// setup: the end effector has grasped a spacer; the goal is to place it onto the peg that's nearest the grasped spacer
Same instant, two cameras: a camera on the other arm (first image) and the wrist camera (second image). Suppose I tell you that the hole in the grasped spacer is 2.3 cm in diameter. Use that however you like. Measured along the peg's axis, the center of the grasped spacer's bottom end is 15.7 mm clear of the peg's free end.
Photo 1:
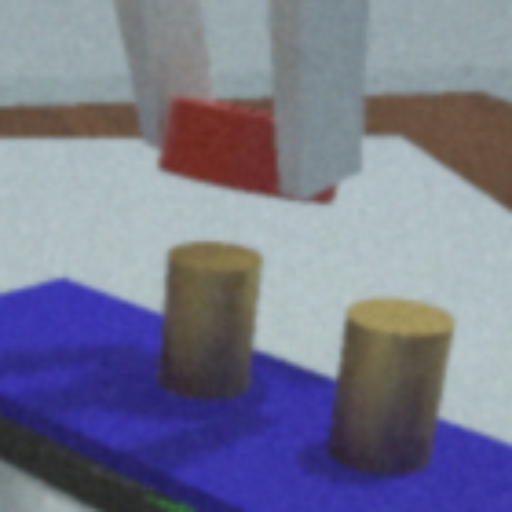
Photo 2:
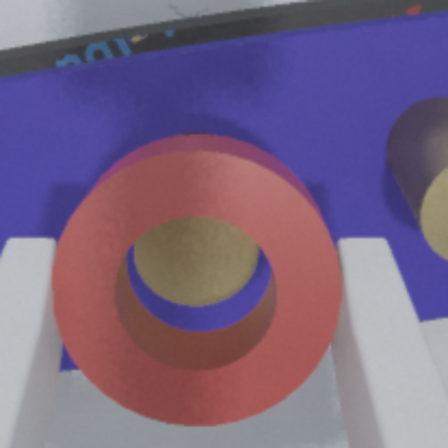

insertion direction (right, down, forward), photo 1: [-0.02, 0.88, 0.48]
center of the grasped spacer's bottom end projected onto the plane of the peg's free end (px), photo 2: [198, 219]
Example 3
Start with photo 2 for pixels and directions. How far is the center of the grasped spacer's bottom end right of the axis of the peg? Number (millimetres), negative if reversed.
0.5
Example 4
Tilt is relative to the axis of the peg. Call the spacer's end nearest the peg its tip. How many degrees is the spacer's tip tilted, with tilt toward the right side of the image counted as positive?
2°
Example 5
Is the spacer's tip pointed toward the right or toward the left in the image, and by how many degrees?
Toward the right, 2°
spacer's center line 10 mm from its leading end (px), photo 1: [254, 140]
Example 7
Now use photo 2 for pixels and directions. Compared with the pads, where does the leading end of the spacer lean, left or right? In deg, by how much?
2 degrees right
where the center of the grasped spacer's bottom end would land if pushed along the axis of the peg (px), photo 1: [238, 251]
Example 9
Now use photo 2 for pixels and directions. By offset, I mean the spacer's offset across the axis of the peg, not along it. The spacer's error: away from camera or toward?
Toward the camera.
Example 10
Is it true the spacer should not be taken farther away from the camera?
No
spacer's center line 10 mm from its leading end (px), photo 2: [197, 282]
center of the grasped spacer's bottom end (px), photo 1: [244, 184]
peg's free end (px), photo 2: [196, 252]
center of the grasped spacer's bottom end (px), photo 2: [199, 263]
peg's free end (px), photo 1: [214, 255]
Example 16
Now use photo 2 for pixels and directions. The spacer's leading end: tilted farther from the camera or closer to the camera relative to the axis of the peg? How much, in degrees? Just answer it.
12 degrees farther
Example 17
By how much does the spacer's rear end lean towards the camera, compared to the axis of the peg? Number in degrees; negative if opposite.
12
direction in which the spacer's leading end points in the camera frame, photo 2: [0.04, -0.22, 0.97]
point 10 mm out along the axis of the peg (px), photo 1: [218, 212]
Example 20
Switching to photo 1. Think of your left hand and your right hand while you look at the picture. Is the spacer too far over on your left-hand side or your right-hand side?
It's too far over on the right-hand side.
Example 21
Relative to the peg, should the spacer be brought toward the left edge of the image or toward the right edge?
It should be brought toward the left edge.
